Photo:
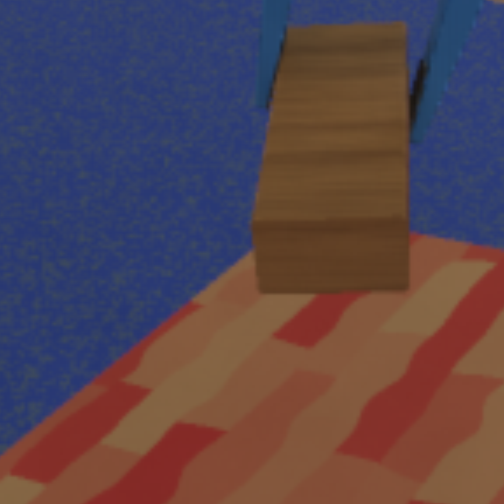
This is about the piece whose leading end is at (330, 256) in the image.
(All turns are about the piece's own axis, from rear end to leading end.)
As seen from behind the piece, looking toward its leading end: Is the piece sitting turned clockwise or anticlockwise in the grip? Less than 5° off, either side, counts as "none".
clockwise
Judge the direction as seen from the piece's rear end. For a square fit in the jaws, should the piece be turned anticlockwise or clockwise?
anticlockwise
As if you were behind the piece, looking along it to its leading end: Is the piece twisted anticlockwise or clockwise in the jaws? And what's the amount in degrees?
clockwise, 17°
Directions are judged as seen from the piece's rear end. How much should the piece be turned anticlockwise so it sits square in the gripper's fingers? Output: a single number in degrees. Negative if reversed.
17
